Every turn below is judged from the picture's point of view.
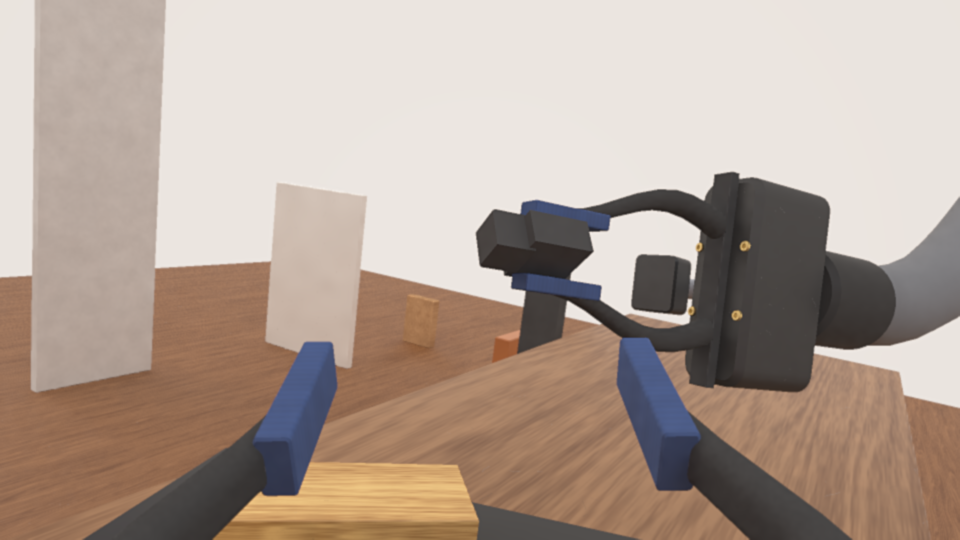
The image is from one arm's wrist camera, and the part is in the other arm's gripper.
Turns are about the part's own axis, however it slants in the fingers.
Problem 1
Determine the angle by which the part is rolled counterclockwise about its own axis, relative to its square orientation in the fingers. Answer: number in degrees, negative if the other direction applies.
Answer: 32
